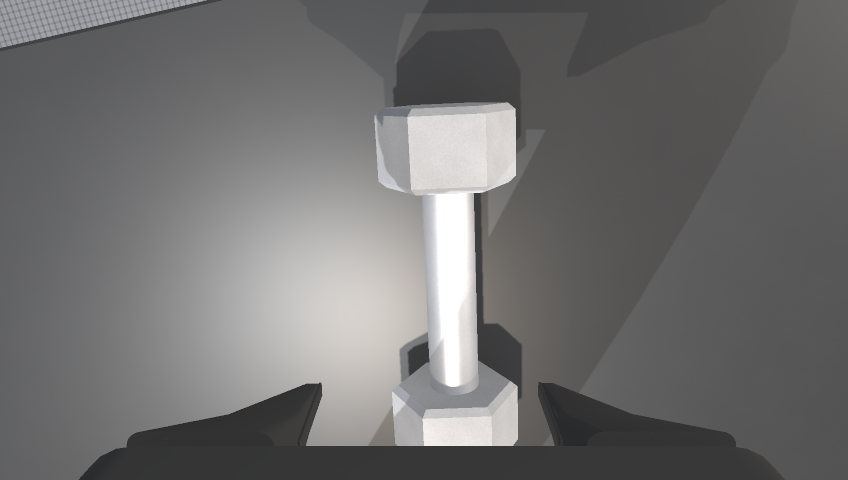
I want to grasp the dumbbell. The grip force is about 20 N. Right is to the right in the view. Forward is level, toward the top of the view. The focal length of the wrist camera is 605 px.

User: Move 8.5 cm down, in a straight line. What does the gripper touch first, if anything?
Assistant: Nothing

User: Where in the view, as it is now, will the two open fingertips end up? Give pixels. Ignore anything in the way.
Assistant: (356, 291) and (502, 291)

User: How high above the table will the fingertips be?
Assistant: 6.0 cm

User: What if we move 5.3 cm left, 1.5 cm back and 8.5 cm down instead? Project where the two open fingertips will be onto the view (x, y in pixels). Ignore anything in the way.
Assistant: (234, 324) and (378, 323)

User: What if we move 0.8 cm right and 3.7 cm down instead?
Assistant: (362, 336) and (541, 336)

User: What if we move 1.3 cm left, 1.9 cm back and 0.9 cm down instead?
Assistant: (287, 430) and (487, 430)

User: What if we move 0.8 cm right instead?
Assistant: (348, 388) and (564, 388)

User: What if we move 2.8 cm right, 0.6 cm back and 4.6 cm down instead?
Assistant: (422, 342) and (593, 341)

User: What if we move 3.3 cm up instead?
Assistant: (298, 457) and (562, 457)
